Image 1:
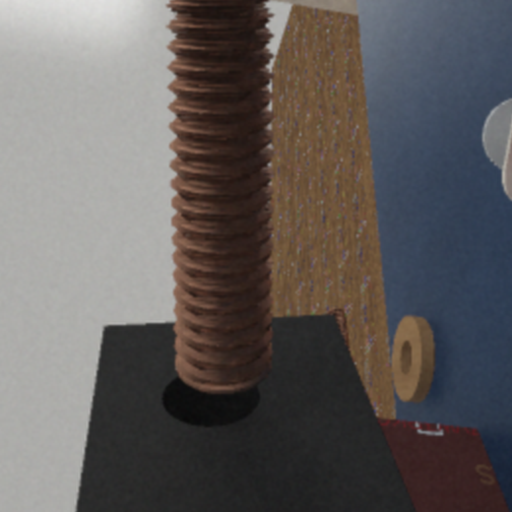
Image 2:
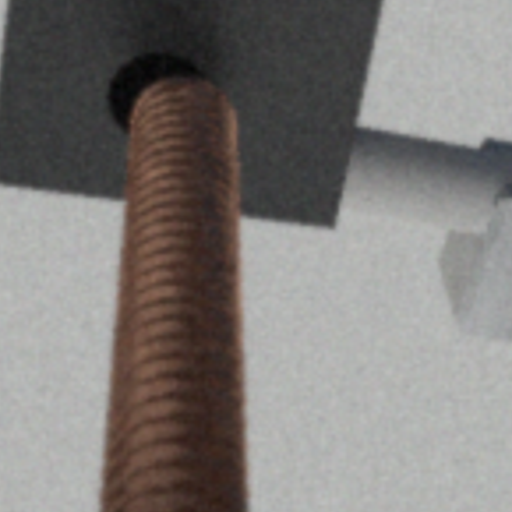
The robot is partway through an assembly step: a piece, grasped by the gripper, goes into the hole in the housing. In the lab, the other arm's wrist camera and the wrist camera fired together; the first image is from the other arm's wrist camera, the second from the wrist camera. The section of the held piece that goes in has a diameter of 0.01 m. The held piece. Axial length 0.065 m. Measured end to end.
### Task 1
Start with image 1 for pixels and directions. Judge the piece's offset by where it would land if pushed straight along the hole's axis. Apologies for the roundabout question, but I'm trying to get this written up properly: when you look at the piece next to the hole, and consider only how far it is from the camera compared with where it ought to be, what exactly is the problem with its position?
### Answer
It's too close to the camera
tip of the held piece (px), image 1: (224, 367)
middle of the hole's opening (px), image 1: (211, 395)
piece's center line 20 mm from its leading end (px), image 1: (222, 179)
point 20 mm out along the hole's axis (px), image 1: (208, 217)
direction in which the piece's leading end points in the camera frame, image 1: [0.01, 0.97, 0.23]
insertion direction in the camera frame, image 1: [0.01, 0.97, 0.23]
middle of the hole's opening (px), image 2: (159, 98)
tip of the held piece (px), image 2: (183, 118)
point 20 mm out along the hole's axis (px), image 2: (151, 231)
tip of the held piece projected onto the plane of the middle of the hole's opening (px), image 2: (184, 90)
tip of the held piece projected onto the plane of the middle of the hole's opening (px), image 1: (224, 408)
